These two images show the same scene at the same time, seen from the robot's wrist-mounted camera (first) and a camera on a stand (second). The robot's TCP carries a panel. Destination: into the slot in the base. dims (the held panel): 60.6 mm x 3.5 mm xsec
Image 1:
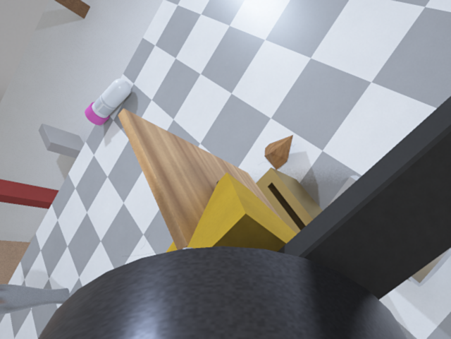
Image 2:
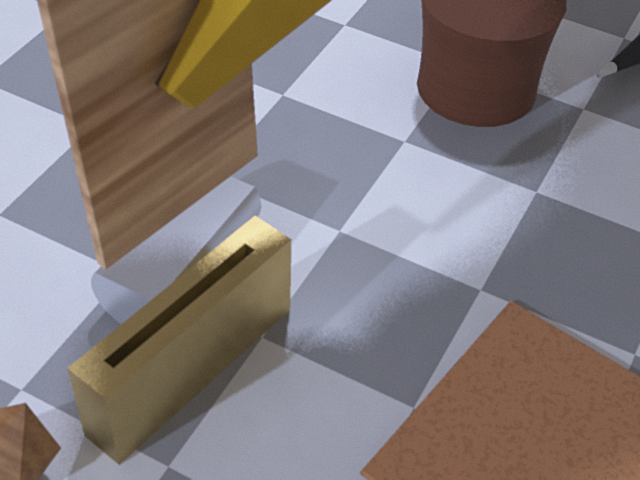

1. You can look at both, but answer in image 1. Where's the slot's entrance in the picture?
[296, 219]
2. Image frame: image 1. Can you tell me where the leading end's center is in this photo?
[275, 215]
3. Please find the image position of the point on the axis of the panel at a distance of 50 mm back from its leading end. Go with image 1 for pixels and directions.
[215, 193]
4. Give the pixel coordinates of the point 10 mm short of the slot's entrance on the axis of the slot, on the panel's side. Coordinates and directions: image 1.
[288, 217]
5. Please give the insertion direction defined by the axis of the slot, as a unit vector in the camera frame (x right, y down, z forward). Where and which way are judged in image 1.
[0.62, 0.24, 0.74]
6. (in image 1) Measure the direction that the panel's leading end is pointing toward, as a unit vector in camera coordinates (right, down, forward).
[0.58, 0.28, 0.77]
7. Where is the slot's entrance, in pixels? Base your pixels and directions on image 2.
[182, 302]
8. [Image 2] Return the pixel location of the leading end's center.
[181, 207]
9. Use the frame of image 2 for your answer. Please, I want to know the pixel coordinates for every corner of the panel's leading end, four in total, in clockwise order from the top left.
[97, 264], [249, 151], [257, 156], [106, 270]
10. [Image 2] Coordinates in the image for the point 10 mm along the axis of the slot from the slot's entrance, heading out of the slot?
[180, 281]
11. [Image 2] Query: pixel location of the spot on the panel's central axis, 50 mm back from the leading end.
[161, 63]
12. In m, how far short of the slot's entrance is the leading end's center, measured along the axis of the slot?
0.0357 m
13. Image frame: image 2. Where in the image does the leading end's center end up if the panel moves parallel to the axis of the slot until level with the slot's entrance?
[189, 287]
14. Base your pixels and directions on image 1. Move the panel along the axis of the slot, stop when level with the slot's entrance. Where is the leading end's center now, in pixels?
[305, 223]
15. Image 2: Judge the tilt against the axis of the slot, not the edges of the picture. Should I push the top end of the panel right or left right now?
Right
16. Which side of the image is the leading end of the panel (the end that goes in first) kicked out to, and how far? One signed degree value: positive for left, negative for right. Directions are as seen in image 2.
-2°
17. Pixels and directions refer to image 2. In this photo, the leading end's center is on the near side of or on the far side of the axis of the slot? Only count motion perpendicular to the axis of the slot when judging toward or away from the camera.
Far side
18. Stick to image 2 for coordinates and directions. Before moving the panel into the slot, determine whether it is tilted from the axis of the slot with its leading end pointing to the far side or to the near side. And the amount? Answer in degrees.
Near side, 3°
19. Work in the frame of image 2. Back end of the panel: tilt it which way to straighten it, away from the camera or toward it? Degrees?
Toward the camera, 3°
